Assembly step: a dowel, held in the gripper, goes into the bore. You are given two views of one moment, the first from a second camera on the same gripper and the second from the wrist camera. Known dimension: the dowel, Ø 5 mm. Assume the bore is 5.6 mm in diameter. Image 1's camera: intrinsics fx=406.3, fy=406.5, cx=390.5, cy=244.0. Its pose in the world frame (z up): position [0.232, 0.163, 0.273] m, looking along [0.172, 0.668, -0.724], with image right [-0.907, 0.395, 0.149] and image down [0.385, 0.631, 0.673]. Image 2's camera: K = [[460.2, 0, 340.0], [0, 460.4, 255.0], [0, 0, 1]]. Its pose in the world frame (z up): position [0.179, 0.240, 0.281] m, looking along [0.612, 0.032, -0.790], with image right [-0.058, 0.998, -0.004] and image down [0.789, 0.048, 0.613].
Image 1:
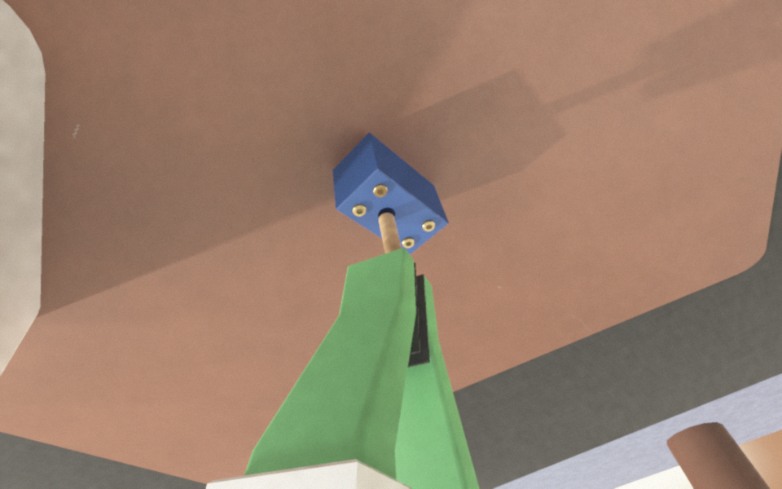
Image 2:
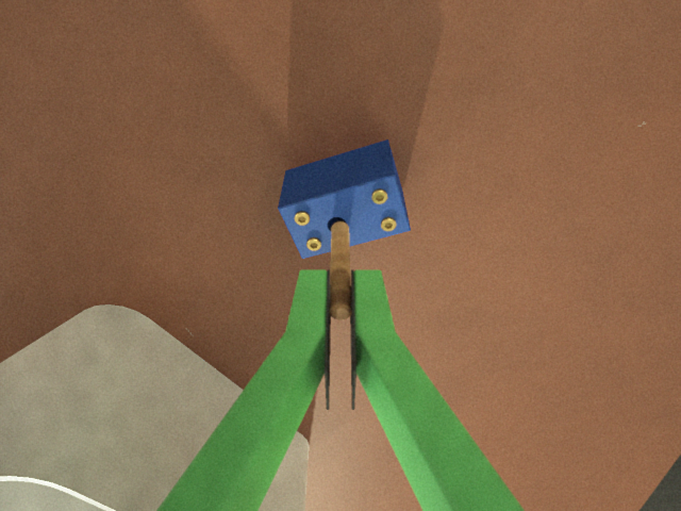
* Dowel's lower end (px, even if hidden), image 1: [386, 217]
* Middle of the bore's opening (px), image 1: [386, 214]
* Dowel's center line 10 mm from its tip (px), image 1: [390, 238]
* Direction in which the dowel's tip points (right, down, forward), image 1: [-0.15, -0.68, 0.72]
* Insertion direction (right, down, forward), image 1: [-0.15, -0.67, 0.72]
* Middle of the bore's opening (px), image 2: [336, 225]
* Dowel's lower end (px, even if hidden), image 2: [340, 227]
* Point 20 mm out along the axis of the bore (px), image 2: [336, 270]
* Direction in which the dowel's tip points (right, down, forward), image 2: [0.00, -0.62, 0.79]
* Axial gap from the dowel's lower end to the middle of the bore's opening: 0.2 mm
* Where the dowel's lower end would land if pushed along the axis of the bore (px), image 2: [340, 227]
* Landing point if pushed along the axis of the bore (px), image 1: [386, 217]
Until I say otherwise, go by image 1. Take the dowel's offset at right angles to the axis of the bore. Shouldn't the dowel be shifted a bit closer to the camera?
Yes
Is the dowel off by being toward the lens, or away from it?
Away from the lens, 1.1 mm.
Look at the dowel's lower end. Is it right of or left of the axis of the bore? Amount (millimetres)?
0.4 mm left
